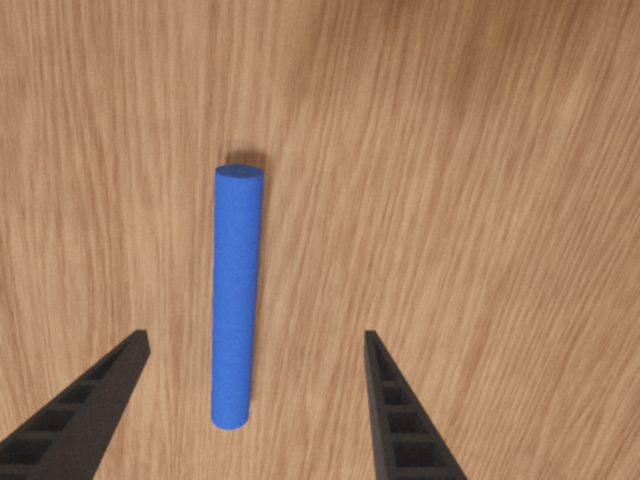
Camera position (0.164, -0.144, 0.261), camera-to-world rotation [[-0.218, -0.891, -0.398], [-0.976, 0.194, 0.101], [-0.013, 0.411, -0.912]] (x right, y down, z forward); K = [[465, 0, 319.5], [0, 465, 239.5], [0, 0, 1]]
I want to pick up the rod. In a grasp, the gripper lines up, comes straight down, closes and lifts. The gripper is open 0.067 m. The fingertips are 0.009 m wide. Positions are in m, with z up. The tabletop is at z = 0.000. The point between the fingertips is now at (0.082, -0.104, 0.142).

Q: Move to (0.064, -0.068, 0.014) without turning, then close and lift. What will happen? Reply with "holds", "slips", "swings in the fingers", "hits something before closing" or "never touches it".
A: holds

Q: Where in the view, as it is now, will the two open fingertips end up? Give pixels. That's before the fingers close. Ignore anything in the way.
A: (179, 243) and (293, 243)

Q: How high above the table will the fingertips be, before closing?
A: 0.014 m

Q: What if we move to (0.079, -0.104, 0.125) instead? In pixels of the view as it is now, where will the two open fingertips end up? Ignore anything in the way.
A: (169, 316) and (361, 317)

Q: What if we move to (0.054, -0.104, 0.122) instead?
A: (194, 368) and (373, 369)
